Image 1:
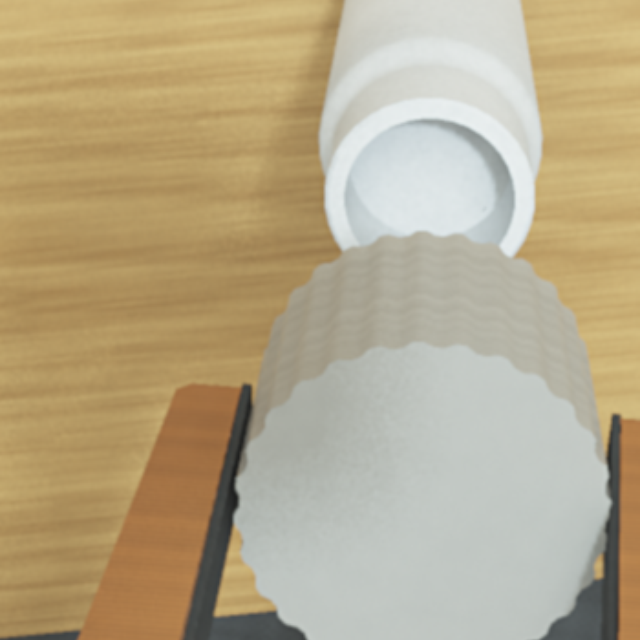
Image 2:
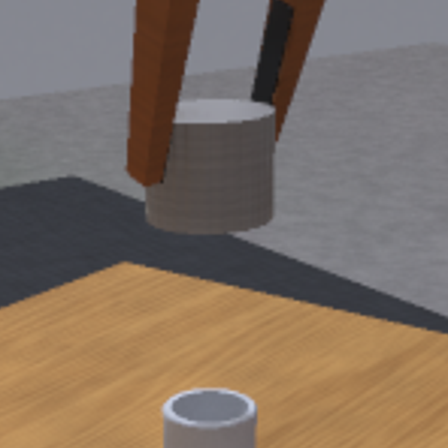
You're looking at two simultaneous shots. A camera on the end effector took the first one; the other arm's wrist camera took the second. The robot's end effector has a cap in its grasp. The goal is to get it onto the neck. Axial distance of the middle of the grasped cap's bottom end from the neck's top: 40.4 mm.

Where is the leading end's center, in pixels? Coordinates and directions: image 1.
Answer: (426, 383)
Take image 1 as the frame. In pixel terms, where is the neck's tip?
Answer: (430, 199)
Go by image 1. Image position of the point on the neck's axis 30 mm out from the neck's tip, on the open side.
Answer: (428, 326)
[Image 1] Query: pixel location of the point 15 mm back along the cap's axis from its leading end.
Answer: (424, 478)
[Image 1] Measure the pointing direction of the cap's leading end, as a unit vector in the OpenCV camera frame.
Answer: [-0.05, -0.36, 0.93]
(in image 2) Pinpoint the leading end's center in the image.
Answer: (209, 217)
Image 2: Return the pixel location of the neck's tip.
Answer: (209, 406)
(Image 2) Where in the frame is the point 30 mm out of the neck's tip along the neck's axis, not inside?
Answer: (209, 269)
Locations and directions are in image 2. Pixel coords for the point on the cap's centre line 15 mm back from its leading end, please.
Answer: (209, 138)
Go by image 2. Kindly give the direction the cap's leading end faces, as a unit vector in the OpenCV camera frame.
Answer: [0.03, 0.87, 0.49]
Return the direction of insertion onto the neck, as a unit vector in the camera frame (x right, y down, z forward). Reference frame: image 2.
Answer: [0.03, 0.87, 0.49]
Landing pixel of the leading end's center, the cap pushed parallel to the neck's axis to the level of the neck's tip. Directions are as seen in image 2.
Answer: (209, 406)
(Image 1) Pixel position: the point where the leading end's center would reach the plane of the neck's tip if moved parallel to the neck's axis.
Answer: (429, 200)
